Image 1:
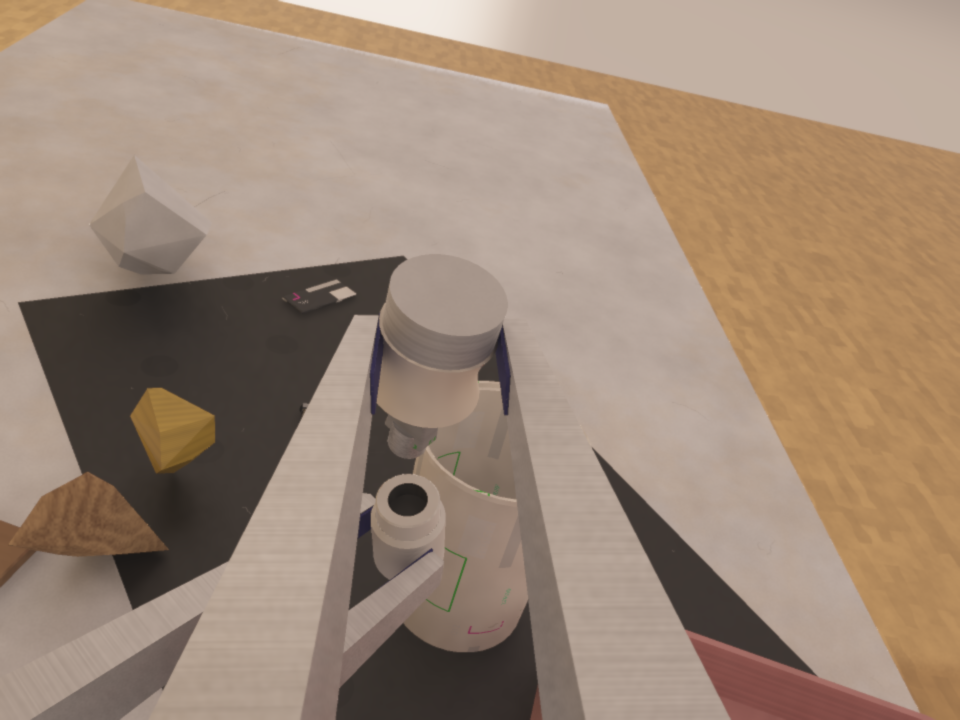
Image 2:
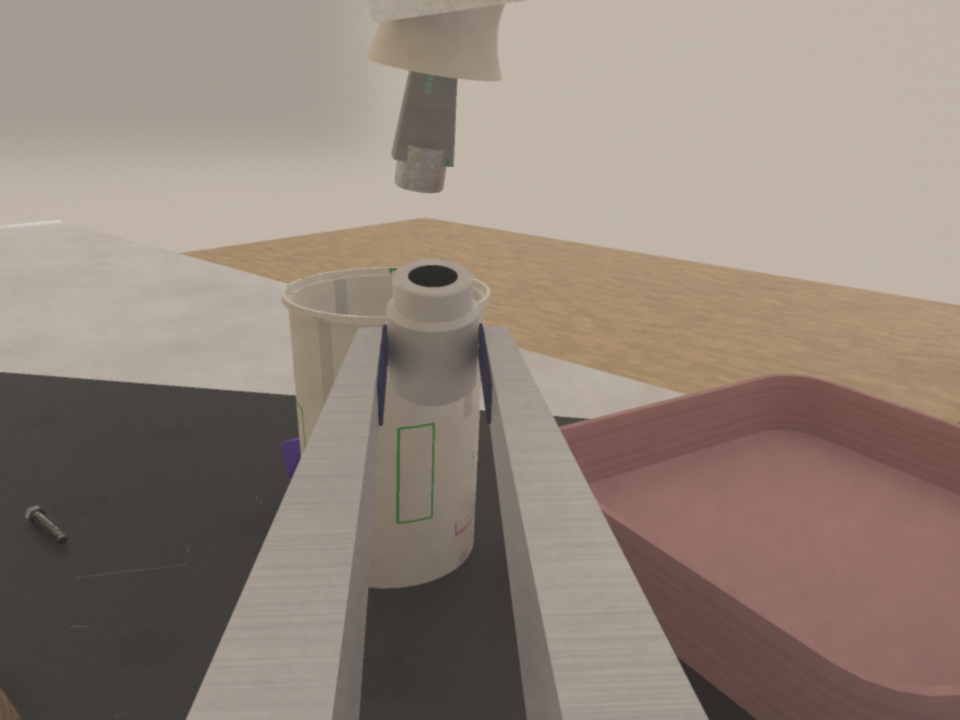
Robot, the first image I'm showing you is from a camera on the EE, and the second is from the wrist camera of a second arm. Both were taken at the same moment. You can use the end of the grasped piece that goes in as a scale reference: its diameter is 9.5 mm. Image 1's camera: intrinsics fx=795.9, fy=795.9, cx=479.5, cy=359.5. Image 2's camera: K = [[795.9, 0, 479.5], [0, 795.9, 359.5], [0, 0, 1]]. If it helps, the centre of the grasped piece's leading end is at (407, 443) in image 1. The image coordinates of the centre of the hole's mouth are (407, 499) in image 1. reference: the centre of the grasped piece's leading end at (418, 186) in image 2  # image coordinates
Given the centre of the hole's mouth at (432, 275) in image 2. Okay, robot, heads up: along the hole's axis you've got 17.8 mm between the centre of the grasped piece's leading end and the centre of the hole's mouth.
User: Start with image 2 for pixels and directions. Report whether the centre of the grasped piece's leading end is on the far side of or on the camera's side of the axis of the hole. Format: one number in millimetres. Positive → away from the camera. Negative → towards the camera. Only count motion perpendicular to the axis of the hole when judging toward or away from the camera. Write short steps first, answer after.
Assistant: Image 2: tip at (418, 186), hole at (432, 275)
Image 1: tip at (407, 443), hole at (407, 499)
Let g be the gap along the axis, d the offset away from image 2's camera, and s the offset to the right in image 2
s ≈ -2.7 mm
In image 2 it looks 17.0 mm out along the axis: 0.89 g + 0.45 d = 17.0
In image 1 it looks 0.1 mm across the axis (right is positive): 0.75 d + 0.66 s = 0.1
Solving: g = 17.8 mm, d = 2.5 mm
Answer: +2.5

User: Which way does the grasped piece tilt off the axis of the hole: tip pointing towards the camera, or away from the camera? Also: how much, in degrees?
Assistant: towards, 7 deg

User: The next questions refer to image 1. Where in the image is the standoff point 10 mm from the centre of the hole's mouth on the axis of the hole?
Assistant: (407, 475)

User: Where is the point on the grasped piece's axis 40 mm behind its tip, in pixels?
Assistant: (440, 324)

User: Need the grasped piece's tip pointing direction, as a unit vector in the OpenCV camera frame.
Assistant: [-0.24, 0.68, 0.69]

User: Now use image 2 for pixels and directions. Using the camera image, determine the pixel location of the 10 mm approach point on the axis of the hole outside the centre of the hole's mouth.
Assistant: (432, 229)

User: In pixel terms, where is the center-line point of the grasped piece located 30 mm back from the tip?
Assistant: (440, 19)

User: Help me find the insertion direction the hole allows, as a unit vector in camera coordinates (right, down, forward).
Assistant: [-0.03, 0.84, 0.54]

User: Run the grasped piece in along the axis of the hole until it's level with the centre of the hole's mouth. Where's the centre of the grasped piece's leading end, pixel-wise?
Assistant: (419, 270)

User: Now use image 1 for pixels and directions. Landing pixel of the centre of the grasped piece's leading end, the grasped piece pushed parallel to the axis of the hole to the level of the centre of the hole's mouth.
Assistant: (408, 487)
